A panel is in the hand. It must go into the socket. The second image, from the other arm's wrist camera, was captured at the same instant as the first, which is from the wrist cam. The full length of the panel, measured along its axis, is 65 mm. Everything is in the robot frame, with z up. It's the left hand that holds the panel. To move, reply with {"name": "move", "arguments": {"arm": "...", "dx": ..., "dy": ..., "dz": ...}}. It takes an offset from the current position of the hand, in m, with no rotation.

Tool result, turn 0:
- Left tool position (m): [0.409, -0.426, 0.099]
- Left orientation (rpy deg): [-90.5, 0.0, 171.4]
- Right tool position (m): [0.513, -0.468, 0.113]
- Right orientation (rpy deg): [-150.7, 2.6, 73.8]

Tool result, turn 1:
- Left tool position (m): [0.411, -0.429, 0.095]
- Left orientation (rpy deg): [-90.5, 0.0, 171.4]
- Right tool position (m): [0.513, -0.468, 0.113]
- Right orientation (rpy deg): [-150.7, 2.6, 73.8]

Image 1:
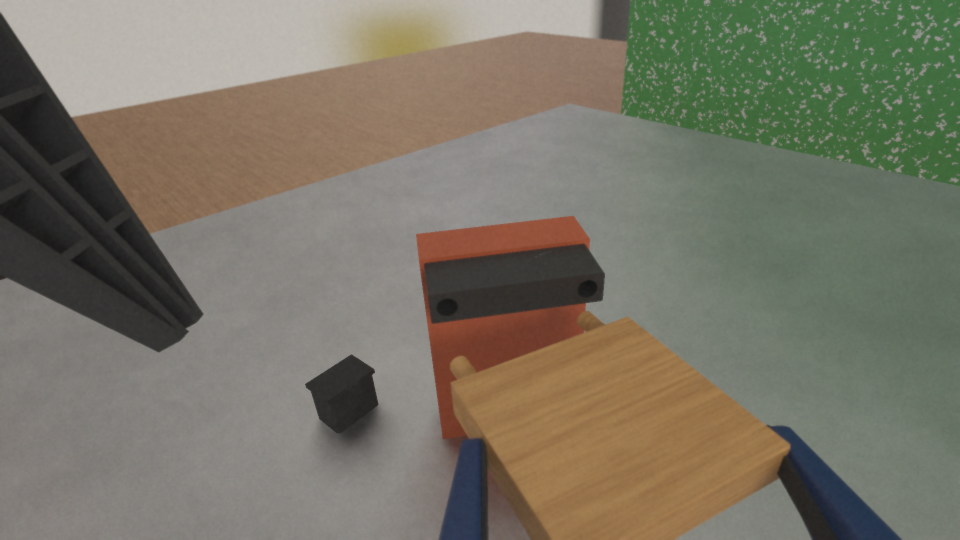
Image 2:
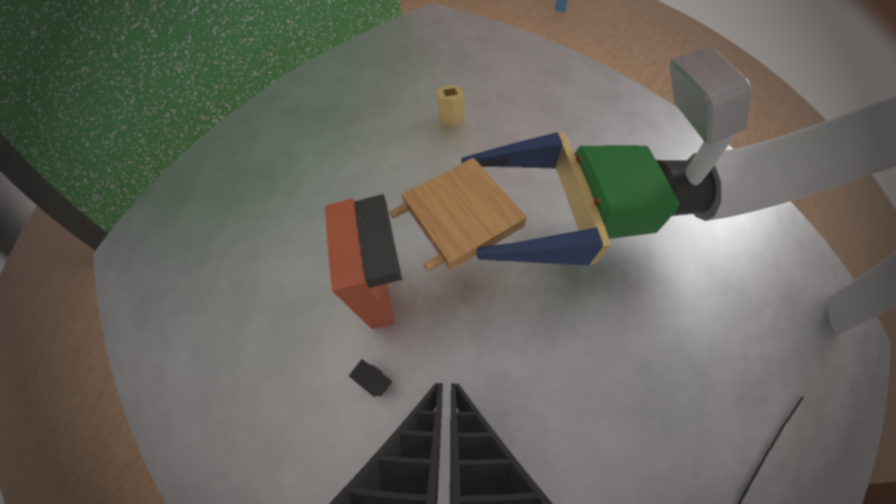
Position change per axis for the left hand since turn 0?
[0.002, -0.003, -0.004]
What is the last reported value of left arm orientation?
[-90.5, 0.0, 171.4]
